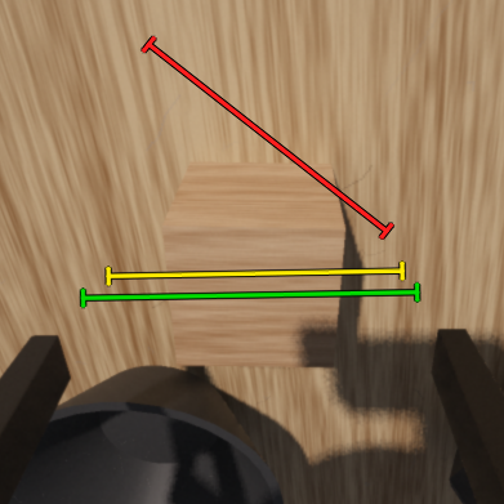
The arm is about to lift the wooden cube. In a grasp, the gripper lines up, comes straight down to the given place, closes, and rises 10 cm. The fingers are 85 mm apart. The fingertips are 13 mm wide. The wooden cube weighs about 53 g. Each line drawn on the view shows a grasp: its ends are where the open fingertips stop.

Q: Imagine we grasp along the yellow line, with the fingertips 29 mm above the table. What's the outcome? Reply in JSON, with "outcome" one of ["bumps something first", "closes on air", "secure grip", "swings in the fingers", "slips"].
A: {"outcome": "secure grip"}
